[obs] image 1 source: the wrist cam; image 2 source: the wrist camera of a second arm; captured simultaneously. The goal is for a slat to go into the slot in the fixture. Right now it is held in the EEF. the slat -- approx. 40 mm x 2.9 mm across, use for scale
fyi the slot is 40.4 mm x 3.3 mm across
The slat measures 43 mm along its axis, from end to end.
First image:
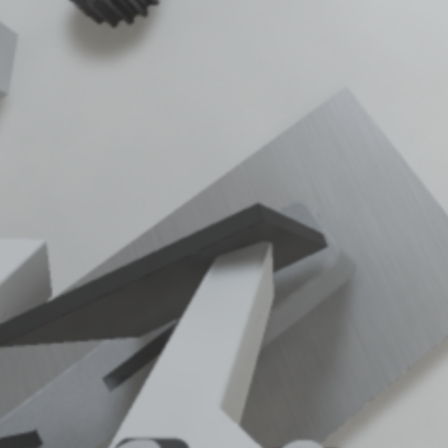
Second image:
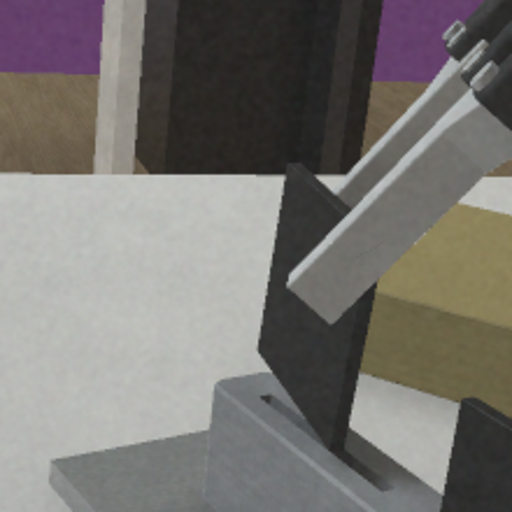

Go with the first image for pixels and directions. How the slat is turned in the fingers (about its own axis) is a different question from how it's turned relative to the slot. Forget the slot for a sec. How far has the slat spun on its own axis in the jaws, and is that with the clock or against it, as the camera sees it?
25 degrees against the clock
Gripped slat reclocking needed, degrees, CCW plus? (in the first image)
-25°
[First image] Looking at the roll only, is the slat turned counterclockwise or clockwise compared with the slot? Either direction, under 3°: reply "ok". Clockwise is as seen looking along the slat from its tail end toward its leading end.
Clockwise
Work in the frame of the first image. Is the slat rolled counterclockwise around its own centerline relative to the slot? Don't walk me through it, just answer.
No
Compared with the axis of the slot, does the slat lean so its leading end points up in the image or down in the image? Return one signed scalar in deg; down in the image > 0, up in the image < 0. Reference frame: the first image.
-3
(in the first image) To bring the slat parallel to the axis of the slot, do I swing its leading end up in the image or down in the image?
Down
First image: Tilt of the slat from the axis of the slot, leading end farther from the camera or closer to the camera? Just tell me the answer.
Closer
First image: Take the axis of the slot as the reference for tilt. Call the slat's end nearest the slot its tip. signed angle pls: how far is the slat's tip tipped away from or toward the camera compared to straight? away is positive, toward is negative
-2°
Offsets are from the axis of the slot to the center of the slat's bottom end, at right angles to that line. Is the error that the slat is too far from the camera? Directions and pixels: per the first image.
No
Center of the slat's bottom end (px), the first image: (233, 284)
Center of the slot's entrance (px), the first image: (195, 317)
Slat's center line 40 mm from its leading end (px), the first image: (138, 274)
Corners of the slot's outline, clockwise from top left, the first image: (101, 378), (275, 246), (283, 259), (109, 393)
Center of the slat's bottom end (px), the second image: (297, 398)
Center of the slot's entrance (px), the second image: (322, 439)
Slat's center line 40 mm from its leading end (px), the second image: (330, 211)
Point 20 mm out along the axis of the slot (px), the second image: (336, 345)
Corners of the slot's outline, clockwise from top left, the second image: (258, 396), (271, 394), (396, 488), (381, 492)
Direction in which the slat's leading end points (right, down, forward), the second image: [-0.10, 0.91, 0.41]
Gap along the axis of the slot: 4.1 mm
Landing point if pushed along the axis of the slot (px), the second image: (294, 416)
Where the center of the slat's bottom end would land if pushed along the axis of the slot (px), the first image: (239, 286)
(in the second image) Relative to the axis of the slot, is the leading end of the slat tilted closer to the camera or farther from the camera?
Farther
